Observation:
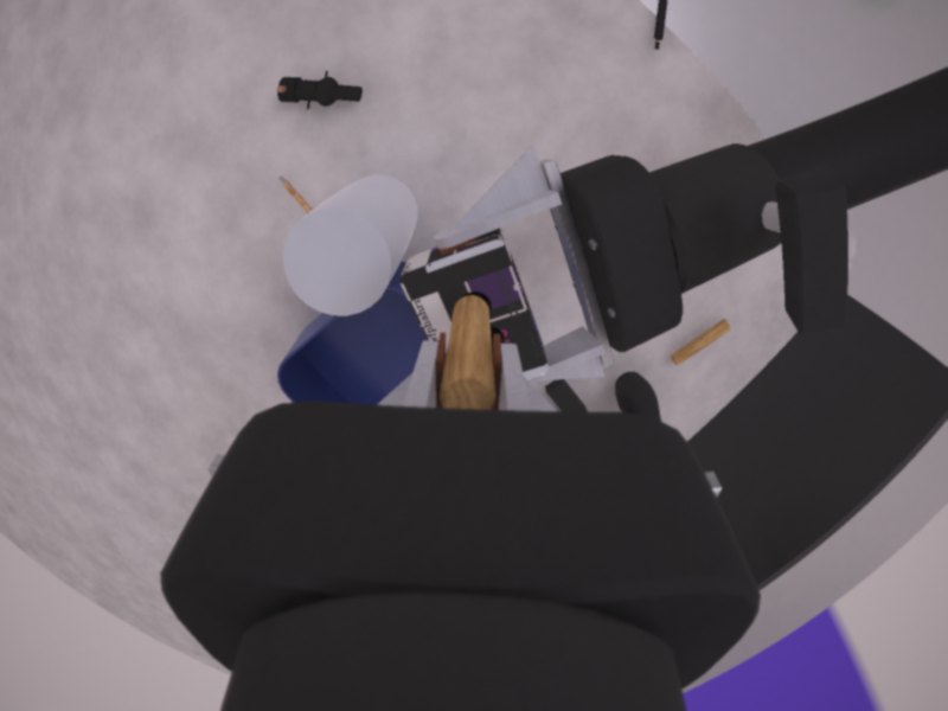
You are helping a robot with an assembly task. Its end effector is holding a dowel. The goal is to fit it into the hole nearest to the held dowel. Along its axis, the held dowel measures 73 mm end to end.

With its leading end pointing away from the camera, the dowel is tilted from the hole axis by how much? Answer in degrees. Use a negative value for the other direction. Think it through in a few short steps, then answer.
Leading end at [471, 311]
50 mm back along its center line: [469, 361]
If it were straight, that would be at [468, 381]
The difference has a component of 19.4 px closer to the camera
At about 2.82 px/mm, that's 19.4 / 2.82 = 6.9 mm
Its tail end leans asin(6.9 / 50) = 8° that way, so its leading end points farther from the camera
=> 8

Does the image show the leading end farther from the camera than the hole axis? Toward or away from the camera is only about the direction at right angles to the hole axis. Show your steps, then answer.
Leading end at [471, 311], hole at [475, 307]
Gap along the axis ≈ 11.5 mm
Pushed straight in, it lands at [471, 300]
Its miss has a component of 7.0 px closer to the camera
Scale that way ≈ 2.17 px/mm
Offset = 7.0 / 2.17 = 3.2 mm
=> no

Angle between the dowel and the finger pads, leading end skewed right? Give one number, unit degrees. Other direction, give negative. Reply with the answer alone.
0
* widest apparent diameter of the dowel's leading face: 28 px
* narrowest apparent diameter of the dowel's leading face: 27 px
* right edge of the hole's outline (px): [492, 307]
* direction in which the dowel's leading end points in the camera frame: [0.01, -0.36, 0.93]
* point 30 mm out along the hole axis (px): [474, 341]
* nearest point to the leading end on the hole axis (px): [474, 318]
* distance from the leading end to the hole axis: 3.5 mm
